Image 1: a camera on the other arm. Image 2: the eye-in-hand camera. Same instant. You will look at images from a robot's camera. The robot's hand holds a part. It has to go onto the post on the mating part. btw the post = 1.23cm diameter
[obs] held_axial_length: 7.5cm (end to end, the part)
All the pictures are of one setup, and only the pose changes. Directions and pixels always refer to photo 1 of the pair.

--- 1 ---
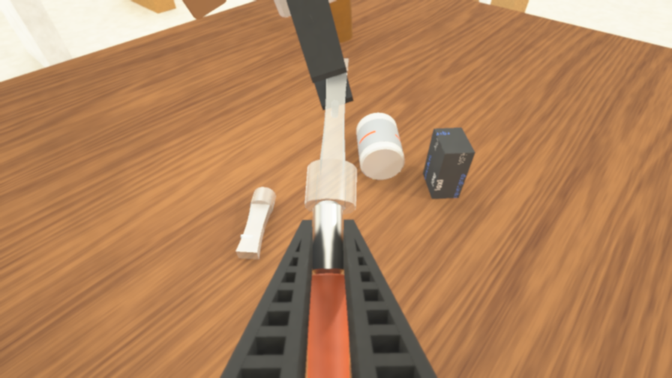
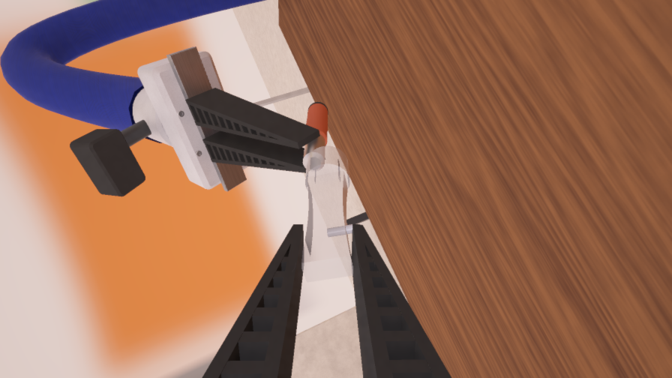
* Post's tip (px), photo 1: [327, 203]
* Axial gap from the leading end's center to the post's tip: 0.9 mm

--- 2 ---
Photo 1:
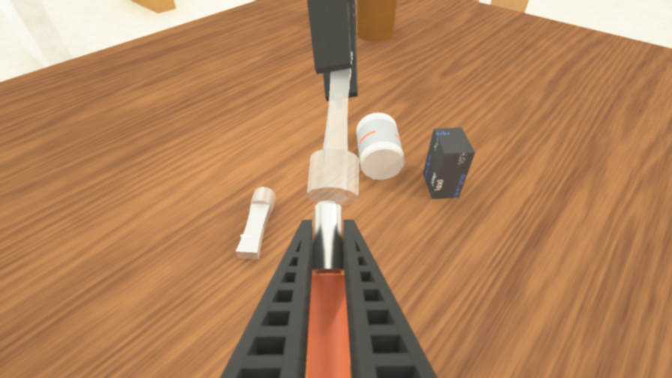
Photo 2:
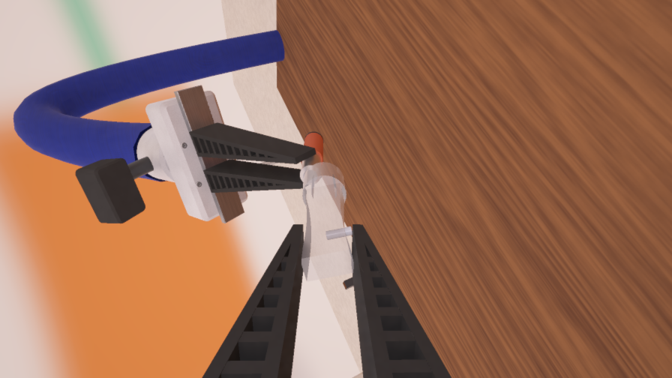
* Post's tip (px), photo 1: [327, 203]
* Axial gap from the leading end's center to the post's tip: 5.7 mm

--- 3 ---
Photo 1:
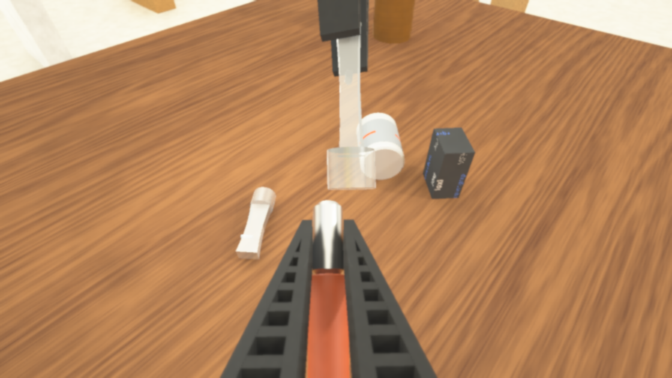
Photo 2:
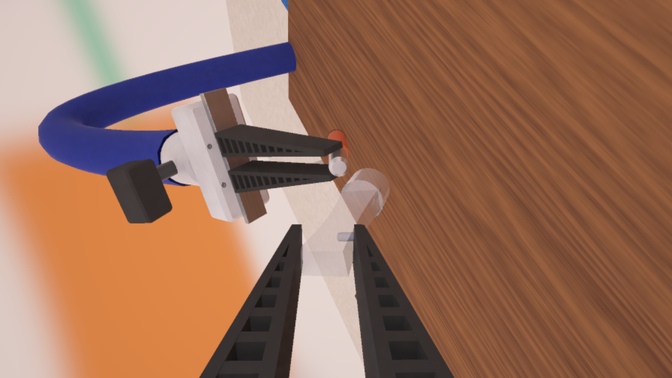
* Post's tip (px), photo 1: [327, 203]
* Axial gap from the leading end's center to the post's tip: 12.5 mm

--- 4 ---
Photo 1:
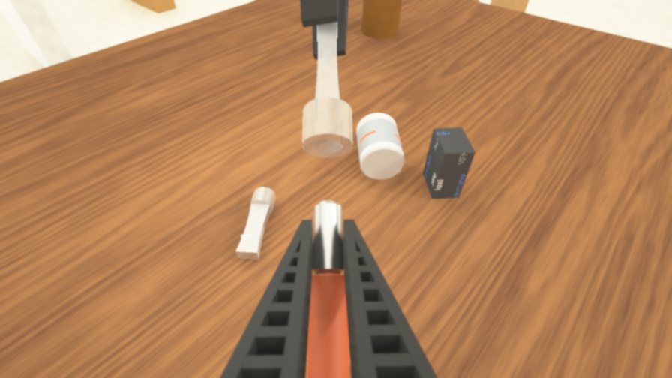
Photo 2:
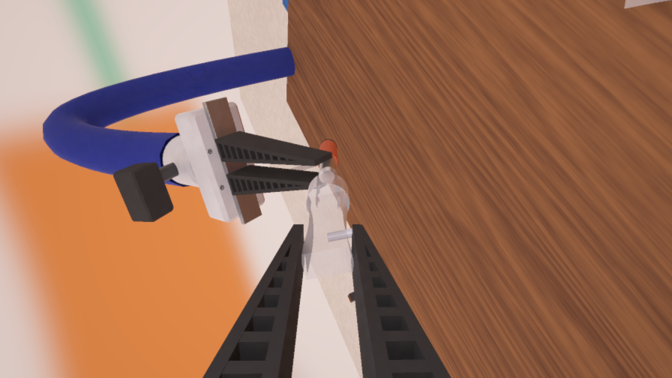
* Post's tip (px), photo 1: [327, 203]
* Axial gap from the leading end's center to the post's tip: 27.3 mm

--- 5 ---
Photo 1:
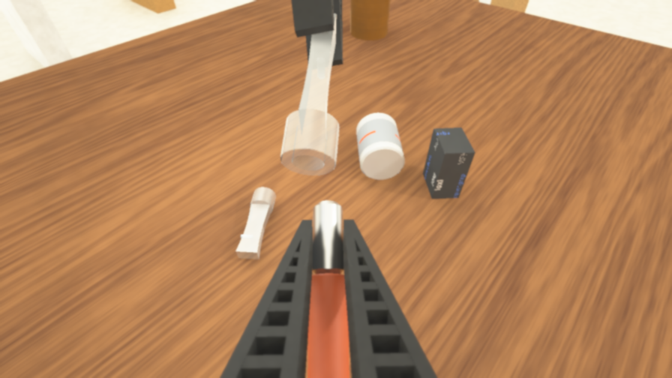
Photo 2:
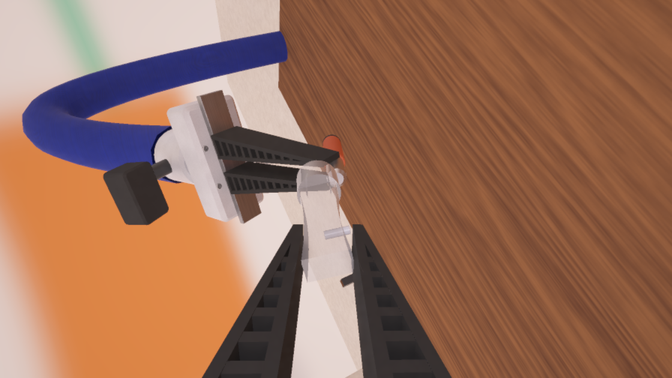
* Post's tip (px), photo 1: [327, 203]
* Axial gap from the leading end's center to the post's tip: 13.9 mm
